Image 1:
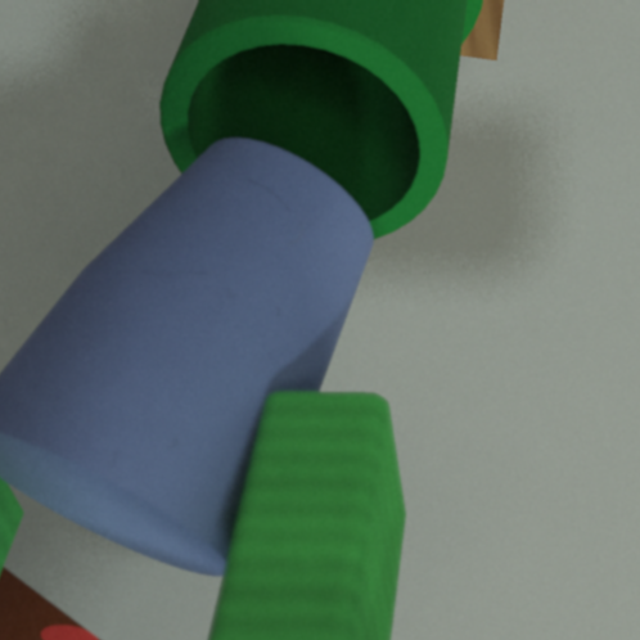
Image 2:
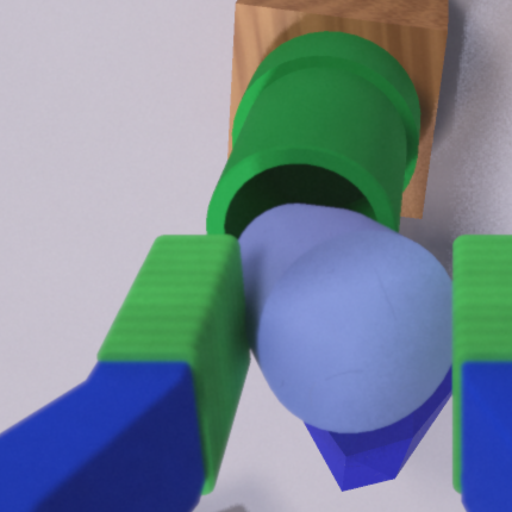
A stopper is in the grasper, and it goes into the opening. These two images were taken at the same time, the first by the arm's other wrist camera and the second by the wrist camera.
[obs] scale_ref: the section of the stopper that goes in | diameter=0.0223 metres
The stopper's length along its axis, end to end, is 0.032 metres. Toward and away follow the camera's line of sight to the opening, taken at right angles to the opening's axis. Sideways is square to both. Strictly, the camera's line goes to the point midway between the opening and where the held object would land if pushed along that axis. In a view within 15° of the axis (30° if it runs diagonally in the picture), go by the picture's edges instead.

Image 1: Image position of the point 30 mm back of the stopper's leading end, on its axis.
(111, 480)
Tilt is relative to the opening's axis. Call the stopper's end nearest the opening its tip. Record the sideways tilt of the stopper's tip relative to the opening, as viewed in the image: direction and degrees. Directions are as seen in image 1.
Right, 16°
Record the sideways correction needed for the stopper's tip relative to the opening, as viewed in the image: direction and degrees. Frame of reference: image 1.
Left, 16°
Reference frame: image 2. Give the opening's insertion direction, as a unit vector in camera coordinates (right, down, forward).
[0.00, -0.45, 0.89]
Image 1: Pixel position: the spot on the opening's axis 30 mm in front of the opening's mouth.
(245, 371)
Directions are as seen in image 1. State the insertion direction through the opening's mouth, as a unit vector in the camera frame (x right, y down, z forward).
[0.00, -0.73, 0.68]
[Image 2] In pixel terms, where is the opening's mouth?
(301, 234)
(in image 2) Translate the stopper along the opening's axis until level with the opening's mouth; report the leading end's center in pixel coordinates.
(301, 234)
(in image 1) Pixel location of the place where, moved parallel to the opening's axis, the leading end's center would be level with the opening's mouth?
(305, 143)
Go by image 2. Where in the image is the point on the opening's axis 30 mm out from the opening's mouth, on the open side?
(272, 348)
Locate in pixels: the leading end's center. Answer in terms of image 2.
(293, 264)
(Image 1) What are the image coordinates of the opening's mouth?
(305, 143)
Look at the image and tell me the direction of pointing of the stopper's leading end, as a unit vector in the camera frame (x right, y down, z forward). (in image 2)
[-0.37, -0.20, 0.91]
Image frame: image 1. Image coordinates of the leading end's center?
(289, 203)
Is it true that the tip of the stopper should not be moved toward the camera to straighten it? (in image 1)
Yes
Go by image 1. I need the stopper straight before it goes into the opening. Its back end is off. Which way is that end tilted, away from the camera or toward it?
Away from the camera.
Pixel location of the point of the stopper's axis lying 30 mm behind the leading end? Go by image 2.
(356, 327)
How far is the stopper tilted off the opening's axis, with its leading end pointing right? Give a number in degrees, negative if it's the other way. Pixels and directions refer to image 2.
-17
